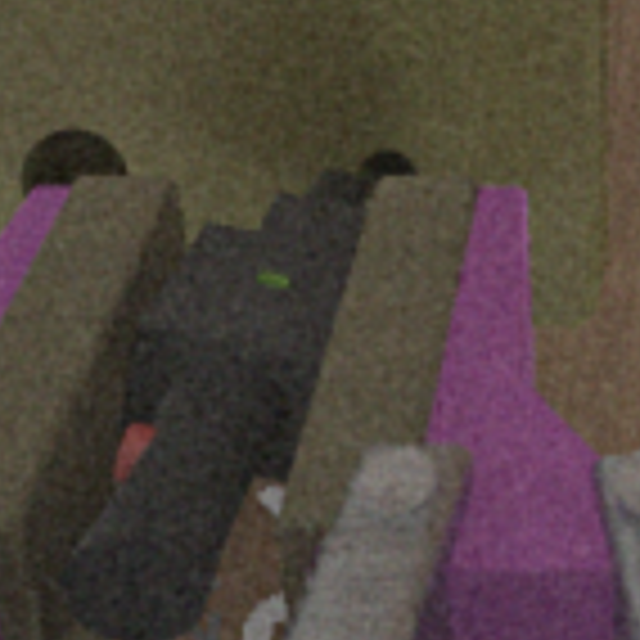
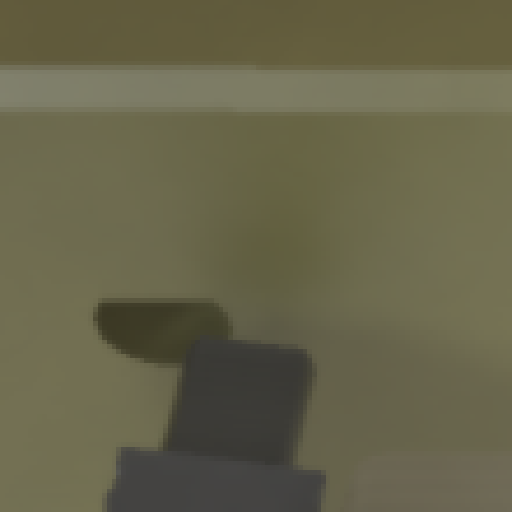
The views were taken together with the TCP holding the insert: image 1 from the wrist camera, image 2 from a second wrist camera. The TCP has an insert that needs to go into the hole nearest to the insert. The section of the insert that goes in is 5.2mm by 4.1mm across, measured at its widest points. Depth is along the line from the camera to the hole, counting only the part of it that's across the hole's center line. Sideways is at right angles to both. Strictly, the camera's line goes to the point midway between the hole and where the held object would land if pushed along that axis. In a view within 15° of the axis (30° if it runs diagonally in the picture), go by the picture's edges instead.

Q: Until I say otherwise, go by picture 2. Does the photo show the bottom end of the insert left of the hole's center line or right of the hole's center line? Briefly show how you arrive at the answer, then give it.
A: Tip at (250, 363), hole at (163, 324)
Gap along the axis ≈ 2.1 mm
Pushed straight in, it lands at (261, 319)
Its miss has a component of 93.9 px right
Scale that way ≈ 25.5 px/mm
Offset = 93.9 / 25.5 = 3.7 mm
Final answer: Right

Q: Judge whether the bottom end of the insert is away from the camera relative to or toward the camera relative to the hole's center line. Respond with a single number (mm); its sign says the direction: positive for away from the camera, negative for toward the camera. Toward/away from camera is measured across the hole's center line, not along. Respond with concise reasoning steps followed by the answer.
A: Picture 2: tip at (250, 363), hole at (163, 324)
Picture 1: tip at (336, 195), hole at (387, 180)
Let g be the gap along the axis, d the offset away from picture 2's camera, and s the offset to the right in picture 2
s ≈ 3.7 mm
In picture 2 it looks 0.8 mm out along the axis: 0.82 g + 0.57 d - 0.01 s = 0.8
In picture 1 it looks 2.7 mm out along the axis: 0.48 g - 0.87 d + 0.11 s = 2.7
Solving: g = 2.1 mm, d = -1.5 mm
Final answer: -1.5

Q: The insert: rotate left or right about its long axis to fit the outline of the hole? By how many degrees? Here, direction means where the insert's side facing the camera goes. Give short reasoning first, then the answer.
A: Across its tip, its midline runs from (184, 354) to (316, 371)
Matched to the hole, that would run from (185, 363) to (315, 363)
So it's rolled about 13° right
Final answer: Left, 13°
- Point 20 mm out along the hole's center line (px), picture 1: (329, 308)
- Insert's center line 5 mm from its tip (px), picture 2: (223, 475)
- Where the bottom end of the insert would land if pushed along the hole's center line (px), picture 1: (341, 183)
